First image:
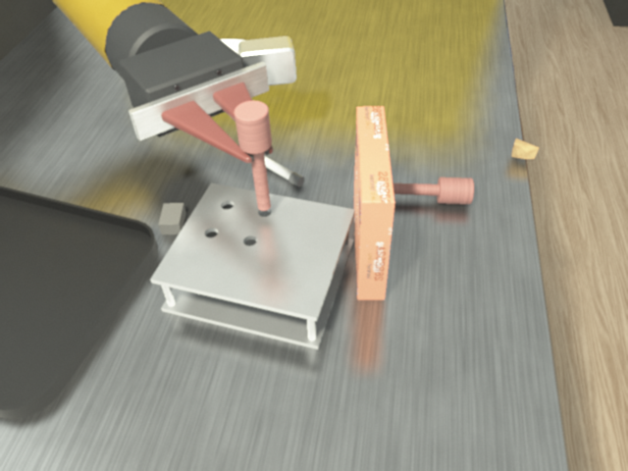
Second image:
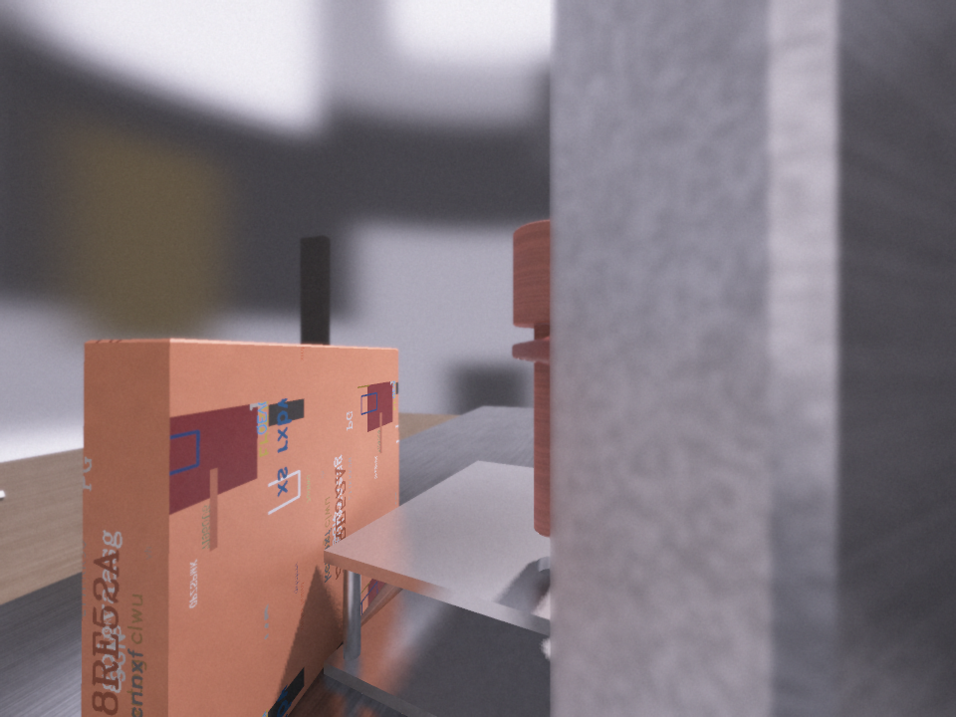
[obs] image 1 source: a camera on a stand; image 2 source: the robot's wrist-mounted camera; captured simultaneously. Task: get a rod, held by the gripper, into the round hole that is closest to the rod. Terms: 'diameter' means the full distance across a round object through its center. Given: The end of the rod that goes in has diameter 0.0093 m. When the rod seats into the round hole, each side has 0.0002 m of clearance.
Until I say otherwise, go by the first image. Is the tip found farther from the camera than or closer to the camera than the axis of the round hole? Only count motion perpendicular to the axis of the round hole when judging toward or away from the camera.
closer
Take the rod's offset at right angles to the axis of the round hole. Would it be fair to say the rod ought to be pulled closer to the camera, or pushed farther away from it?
pushed
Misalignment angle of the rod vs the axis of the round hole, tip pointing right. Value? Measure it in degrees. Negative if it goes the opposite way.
0.5
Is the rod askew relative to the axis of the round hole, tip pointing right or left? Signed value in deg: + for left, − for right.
-0.5
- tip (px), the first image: (264,206)
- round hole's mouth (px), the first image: (264,212)
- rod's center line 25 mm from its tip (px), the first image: (260,180)
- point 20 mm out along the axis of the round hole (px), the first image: (262,192)
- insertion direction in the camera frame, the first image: [0.03, 0.69, 0.72]
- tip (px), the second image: (550,530)
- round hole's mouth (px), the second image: (553,565)
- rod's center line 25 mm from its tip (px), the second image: (550,440)
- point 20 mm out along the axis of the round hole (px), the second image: (553,491)
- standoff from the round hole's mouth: 8.1 mm
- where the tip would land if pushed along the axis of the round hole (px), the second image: (550,560)
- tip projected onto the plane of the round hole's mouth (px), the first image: (265,214)
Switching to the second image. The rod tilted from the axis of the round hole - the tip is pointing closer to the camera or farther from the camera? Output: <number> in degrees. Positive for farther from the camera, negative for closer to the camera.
-0.3
